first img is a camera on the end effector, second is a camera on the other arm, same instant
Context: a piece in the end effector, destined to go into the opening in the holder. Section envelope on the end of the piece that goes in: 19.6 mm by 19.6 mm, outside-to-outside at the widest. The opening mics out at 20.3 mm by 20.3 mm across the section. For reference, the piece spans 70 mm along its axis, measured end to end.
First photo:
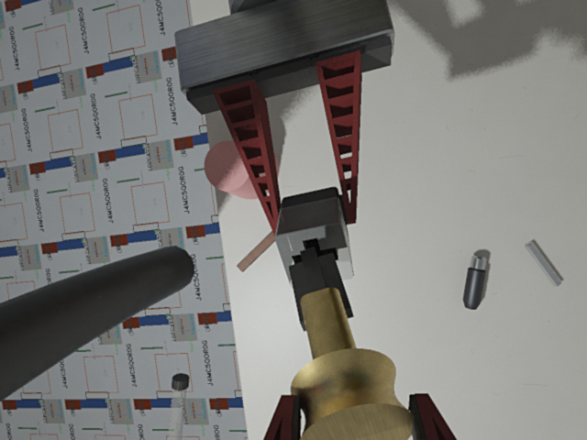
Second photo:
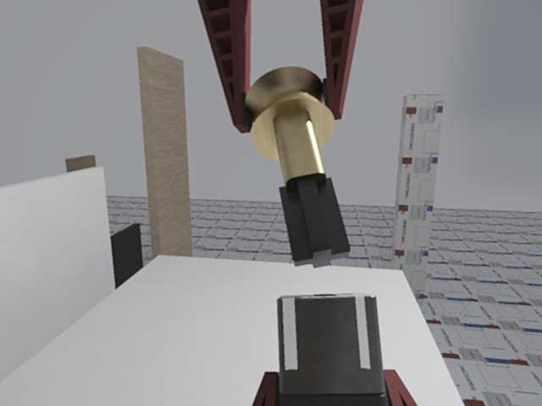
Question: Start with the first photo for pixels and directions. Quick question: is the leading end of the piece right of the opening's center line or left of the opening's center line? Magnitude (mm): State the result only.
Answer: 1 mm left

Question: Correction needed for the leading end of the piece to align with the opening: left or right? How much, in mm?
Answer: 1 mm right

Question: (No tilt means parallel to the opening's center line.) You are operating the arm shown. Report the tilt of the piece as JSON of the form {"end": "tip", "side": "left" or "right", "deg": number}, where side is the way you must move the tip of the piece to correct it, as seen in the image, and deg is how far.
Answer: {"end": "tip", "side": "right", "deg": 12}

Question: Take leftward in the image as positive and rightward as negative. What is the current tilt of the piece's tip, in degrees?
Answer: 12°

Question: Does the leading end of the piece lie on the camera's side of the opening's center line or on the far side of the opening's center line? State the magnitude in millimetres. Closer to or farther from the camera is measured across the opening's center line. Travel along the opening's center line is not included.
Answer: 5 mm to the camera's side

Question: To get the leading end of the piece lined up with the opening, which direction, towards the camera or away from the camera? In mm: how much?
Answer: 5 mm away

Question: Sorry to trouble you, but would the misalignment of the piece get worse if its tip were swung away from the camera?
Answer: No

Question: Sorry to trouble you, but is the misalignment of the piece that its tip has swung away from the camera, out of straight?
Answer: No

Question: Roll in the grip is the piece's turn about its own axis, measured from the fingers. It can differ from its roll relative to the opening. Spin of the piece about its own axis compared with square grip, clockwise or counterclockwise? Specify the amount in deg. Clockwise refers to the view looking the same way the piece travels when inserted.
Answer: 10 degrees counterclockwise

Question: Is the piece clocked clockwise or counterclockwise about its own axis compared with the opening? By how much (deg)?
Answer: 1 degree counterclockwise
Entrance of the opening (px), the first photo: (315, 257)
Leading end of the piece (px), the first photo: (312, 263)
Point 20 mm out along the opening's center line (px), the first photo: (314, 285)
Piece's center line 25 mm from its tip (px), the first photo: (324, 311)
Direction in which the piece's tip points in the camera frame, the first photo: [-0.16, -0.62, 0.77]
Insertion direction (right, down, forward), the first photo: [0.05, -0.46, 0.89]
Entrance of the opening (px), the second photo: (323, 295)
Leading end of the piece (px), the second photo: (322, 259)
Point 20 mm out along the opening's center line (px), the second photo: (320, 237)
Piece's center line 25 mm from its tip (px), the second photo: (307, 194)
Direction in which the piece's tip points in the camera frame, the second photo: [0.16, 0.88, -0.46]
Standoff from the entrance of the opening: 12 mm
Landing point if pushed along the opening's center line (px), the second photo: (324, 295)
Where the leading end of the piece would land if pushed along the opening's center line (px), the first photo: (312, 248)

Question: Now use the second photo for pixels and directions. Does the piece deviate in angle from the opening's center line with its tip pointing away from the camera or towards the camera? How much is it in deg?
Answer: 13 degrees towards

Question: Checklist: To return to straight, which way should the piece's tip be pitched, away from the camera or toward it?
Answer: The tip should be pitched 13° away from the camera.
